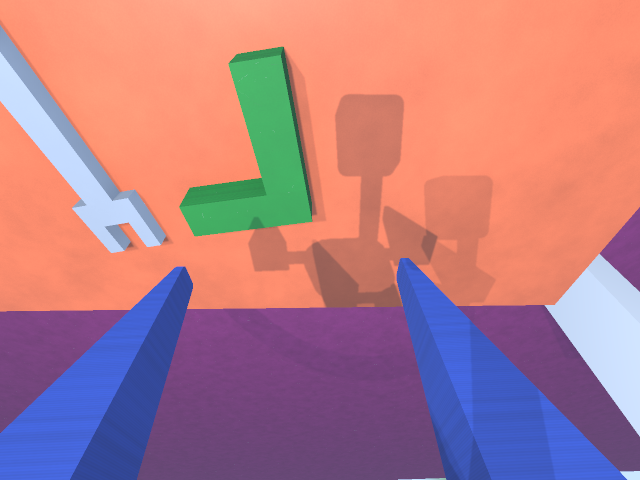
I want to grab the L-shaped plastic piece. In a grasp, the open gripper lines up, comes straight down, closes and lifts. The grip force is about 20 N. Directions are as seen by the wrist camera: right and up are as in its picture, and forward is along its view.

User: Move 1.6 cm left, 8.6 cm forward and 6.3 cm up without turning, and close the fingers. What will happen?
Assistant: It's held firmly, and lifts cleanly.

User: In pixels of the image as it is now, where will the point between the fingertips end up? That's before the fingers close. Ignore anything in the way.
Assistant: (282, 170)

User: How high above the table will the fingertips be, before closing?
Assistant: 1.5 cm

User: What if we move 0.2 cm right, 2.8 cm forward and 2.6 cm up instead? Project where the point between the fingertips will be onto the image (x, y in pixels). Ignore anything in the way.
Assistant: (302, 214)

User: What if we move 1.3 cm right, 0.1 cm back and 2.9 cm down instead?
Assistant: (325, 339)
